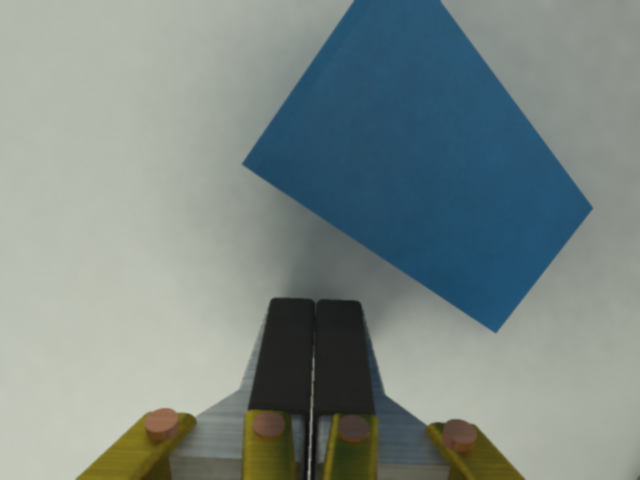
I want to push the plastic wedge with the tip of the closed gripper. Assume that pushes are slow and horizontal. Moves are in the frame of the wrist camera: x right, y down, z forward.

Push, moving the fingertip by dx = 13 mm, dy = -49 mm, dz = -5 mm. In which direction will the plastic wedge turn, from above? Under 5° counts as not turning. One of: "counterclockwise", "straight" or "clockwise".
clockwise
